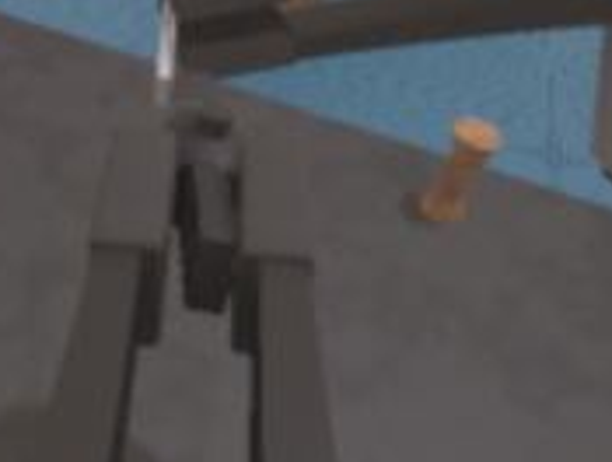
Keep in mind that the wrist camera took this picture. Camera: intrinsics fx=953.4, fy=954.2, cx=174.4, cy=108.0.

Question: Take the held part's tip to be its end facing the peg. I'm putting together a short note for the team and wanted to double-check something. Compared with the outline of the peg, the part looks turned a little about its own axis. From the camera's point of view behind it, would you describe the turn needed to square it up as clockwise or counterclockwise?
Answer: Counterclockwise
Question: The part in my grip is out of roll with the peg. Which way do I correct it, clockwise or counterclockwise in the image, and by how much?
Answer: Counterclockwise, by 9°.
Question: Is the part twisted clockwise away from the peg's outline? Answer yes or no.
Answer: Yes
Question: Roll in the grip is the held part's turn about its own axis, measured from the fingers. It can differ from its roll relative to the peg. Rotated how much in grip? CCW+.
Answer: -9°
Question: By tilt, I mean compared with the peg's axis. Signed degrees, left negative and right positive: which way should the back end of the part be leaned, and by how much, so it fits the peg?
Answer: -3°
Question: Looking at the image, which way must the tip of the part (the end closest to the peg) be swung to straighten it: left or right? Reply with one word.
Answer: right
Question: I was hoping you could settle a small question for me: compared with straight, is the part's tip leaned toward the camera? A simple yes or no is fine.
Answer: No
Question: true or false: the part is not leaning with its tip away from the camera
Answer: false
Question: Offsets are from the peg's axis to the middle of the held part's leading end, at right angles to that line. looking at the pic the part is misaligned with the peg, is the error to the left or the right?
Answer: to the right
